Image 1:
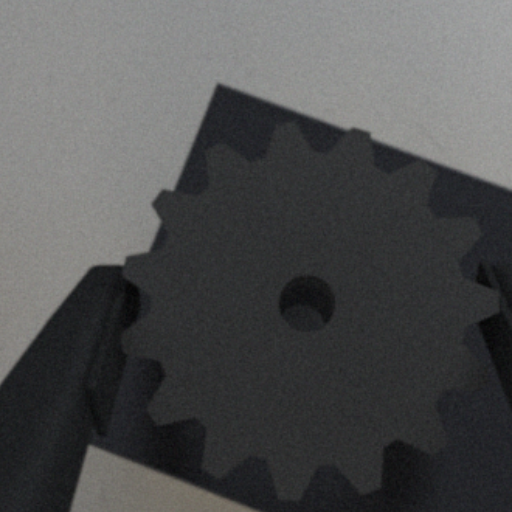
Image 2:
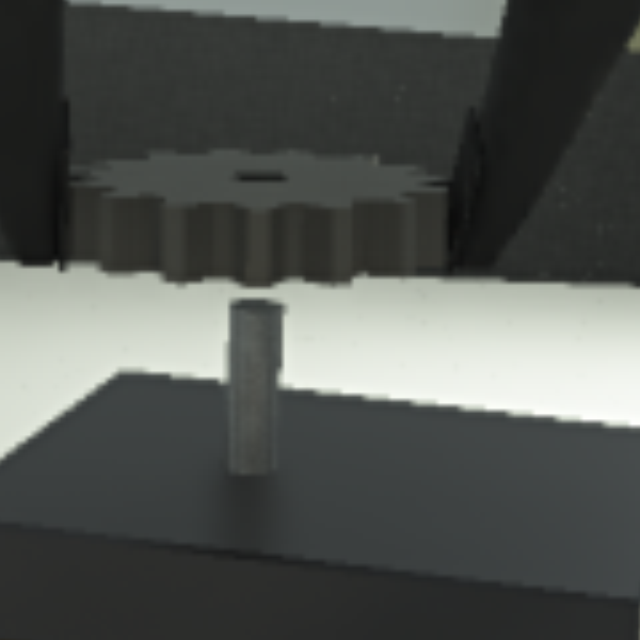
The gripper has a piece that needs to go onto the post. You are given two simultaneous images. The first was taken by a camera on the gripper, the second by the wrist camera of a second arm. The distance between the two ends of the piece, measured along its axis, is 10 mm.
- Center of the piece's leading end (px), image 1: (304, 309)
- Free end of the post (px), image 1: (301, 327)
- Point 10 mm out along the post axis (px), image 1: (304, 325)
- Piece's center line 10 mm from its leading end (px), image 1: (306, 303)
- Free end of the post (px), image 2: (257, 305)
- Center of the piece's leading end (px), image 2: (259, 250)
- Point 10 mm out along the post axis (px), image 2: (260, 233)
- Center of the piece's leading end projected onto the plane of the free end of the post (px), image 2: (256, 300)
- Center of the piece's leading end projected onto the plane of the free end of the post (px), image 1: (302, 311)

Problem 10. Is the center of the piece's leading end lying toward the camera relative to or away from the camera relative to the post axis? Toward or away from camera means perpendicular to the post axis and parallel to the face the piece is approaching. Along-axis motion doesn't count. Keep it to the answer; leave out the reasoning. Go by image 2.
Away

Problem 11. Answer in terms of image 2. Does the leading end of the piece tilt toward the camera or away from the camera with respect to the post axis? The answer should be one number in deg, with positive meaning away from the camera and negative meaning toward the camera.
-1

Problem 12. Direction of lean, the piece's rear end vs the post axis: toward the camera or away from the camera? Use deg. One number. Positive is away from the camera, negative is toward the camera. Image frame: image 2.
1

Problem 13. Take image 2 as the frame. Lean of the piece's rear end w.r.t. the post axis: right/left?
Left

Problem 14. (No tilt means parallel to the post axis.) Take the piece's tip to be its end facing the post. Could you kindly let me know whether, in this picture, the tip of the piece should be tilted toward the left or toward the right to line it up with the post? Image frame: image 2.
The tip should be tilted toward the left.

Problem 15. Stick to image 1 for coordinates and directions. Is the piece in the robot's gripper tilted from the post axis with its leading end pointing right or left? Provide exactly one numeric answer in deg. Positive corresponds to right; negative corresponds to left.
2

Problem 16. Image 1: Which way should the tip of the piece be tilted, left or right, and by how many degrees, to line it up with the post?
Left, 2 degrees
